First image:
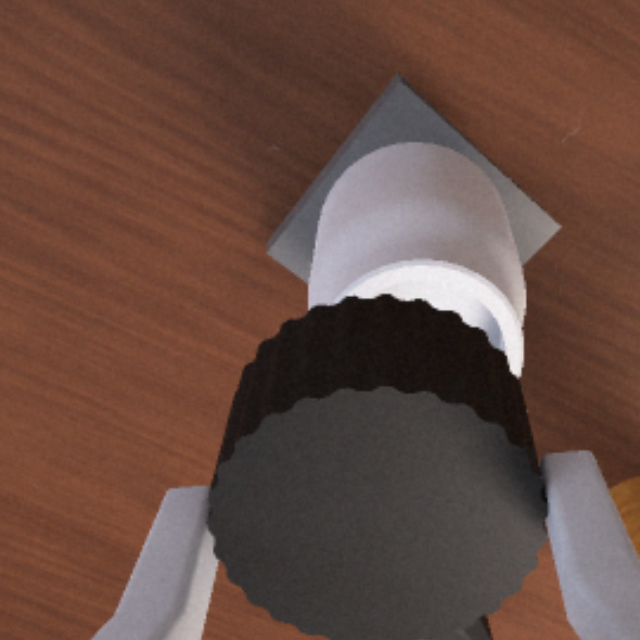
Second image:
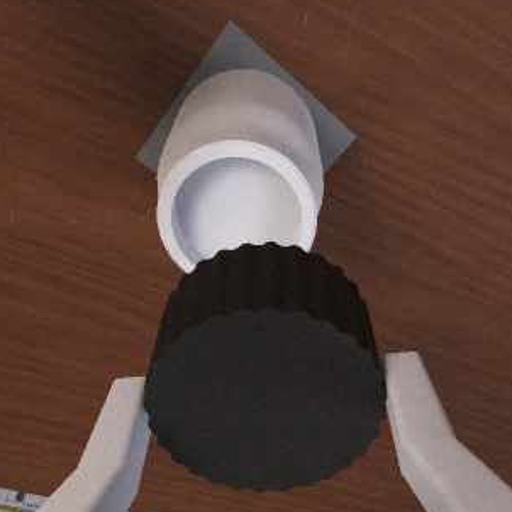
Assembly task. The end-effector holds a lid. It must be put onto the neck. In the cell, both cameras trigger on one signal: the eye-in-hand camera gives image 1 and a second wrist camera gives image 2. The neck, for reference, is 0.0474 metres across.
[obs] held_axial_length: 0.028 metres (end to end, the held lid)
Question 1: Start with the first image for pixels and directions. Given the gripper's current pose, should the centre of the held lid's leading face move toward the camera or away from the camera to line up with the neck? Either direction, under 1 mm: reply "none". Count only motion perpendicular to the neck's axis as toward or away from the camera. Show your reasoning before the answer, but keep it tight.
The first image: leading end at (379, 429), neck at (419, 360)
The second image: leading end at (266, 337), neck at (237, 223)
Let g be the gap along the axis, d the offset away from the first image's camera, and s the offset to the right in the first image
s ≈ -8.5 mm
In the first image it looks 11.6 mm out along the axis: 0.5 g + 0.87 d + 0.04 s = 11.6
In the second image it looks 26.8 mm out along the axis: 0.41 g - 0.9 d + 0.15 s = 26.8
Solving: g = 43.6 mm, d = -11.3 mm
Answer: Away
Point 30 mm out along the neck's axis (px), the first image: (424, 436)
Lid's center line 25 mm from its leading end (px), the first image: (377, 519)
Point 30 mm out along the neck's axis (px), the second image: (231, 272)
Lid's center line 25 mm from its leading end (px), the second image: (265, 402)
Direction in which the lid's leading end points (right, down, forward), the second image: [0.01, -0.63, 0.78]
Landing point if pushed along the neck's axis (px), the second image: (267, 257)
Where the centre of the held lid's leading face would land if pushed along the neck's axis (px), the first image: (380, 316)

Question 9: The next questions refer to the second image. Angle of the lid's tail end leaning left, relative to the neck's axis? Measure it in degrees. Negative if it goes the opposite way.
0
